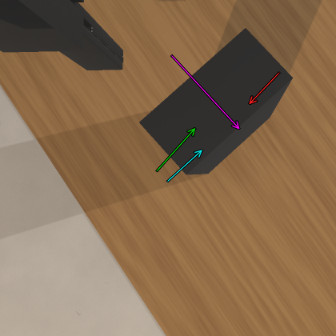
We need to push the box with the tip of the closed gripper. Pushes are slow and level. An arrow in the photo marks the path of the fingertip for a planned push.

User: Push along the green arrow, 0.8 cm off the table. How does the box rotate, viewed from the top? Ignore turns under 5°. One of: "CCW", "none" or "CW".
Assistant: CW
